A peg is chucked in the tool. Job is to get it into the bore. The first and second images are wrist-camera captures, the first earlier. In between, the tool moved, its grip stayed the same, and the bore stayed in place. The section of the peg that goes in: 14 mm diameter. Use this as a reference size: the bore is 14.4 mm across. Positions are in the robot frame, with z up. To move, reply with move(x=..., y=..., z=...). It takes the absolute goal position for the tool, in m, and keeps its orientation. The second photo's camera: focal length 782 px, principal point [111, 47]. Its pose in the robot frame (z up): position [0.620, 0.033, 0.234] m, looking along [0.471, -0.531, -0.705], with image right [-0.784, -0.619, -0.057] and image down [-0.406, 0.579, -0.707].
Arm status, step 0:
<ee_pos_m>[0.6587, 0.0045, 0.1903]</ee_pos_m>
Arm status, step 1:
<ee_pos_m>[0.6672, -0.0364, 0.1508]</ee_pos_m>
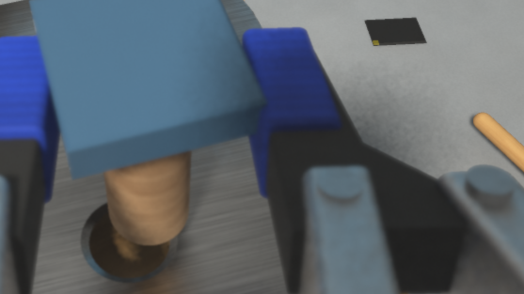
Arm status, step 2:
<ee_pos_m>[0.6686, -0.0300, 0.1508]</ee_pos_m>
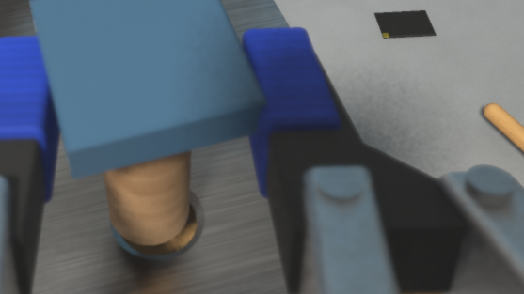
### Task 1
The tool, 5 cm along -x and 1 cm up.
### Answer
move(x=0.6186, y=-0.0300, z=0.1608)
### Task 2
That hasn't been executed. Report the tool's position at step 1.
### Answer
[0.6672, -0.0364, 0.1508]
